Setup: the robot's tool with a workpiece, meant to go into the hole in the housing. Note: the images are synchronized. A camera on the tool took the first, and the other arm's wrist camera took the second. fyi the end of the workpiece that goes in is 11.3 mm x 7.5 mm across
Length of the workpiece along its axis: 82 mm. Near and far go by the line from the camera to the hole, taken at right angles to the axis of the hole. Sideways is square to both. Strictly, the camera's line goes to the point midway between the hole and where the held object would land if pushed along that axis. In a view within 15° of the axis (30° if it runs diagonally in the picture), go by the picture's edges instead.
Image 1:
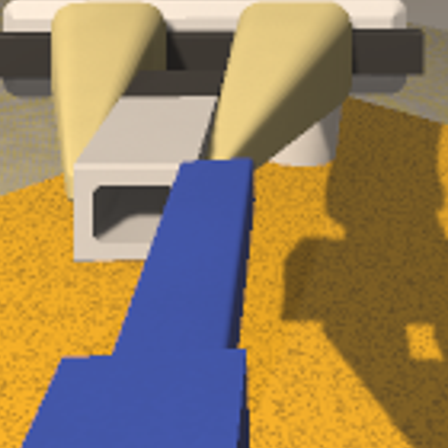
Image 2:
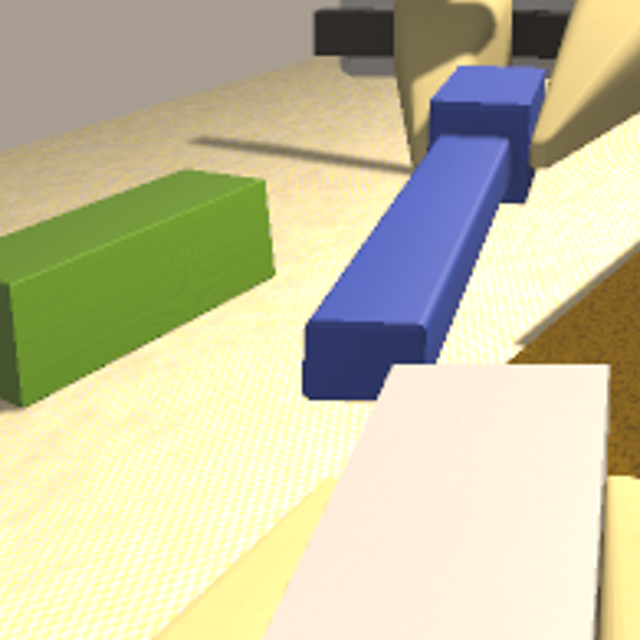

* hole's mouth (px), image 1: (134, 213)
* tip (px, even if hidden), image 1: (217, 182)
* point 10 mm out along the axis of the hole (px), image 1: (121, 242)
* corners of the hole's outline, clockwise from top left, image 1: (92, 185), (175, 184), (175, 242), (92, 243)
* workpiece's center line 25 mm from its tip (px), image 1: (199, 260)
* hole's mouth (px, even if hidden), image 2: (501, 446)
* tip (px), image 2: (362, 364)
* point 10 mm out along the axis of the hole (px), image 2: (516, 379)
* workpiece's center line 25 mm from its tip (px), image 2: (427, 244)
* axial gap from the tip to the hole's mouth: 2.7 mm
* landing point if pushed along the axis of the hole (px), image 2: (353, 382)
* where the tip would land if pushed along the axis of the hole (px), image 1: (219, 176)
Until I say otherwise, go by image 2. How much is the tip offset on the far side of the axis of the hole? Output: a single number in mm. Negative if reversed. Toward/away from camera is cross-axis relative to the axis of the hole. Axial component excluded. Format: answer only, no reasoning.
-0.9
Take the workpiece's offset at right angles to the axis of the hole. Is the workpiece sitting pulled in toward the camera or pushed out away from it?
Pulled in toward the camera, 0.9 mm.
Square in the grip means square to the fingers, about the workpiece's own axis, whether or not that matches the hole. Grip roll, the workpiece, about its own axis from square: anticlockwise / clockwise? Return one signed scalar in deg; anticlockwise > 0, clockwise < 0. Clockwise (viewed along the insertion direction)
2.0
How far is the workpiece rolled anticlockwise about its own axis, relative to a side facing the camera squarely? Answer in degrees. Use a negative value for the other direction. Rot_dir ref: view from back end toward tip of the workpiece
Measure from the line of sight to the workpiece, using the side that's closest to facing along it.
-25.8
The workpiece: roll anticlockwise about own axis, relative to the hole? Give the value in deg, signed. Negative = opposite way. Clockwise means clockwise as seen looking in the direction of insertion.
2.0
